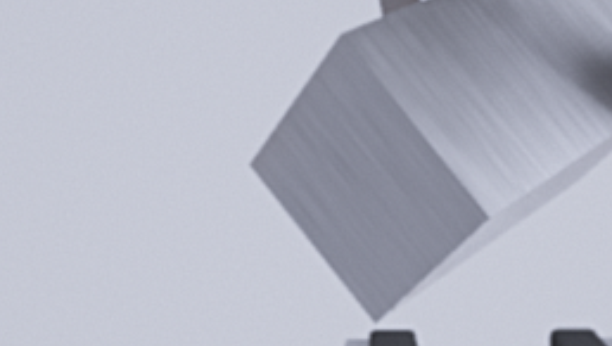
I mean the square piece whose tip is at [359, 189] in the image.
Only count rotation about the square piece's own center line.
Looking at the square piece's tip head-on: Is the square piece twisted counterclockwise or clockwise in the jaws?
counterclockwise
